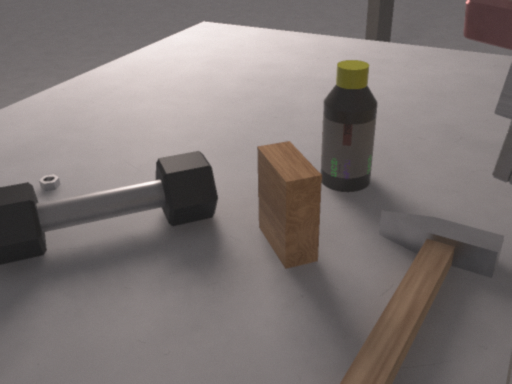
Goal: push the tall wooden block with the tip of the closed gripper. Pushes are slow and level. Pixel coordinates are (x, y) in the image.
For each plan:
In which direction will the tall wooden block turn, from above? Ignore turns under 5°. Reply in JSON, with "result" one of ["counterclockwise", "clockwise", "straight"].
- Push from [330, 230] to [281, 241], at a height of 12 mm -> {"result": "clockwise"}
